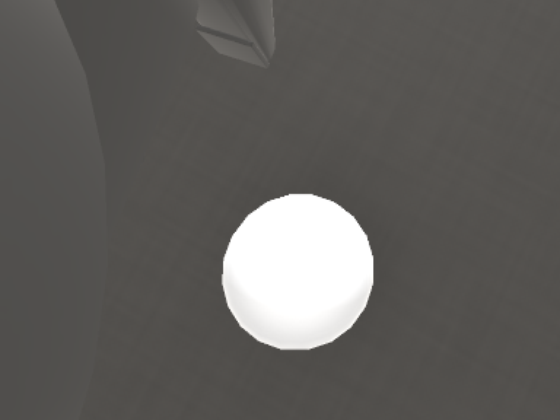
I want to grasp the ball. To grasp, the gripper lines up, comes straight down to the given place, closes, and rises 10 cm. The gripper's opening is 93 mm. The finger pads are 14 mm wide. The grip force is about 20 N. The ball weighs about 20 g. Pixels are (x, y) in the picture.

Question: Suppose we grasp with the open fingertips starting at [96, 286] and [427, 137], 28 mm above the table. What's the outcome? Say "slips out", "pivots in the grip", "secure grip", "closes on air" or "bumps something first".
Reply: slips out
